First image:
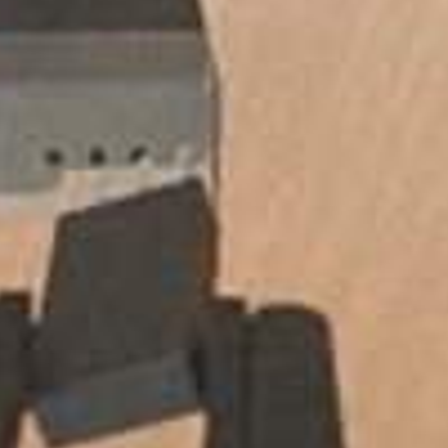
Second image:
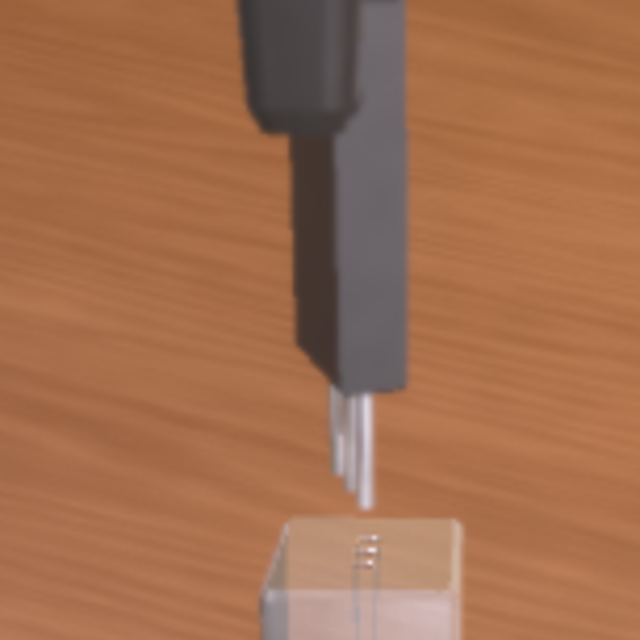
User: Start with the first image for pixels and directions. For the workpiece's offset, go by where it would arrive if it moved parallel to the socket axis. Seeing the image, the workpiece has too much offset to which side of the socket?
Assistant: The right

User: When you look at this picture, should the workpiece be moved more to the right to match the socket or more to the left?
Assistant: left

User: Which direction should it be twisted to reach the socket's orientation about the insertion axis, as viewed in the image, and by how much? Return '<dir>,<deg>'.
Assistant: clockwise,19.9

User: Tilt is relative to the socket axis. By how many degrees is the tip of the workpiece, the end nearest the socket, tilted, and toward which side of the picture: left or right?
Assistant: 7.5° to the right

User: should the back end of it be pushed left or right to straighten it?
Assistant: right

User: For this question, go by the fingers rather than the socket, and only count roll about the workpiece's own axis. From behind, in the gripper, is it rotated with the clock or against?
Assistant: against

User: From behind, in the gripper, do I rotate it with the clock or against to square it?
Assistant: with
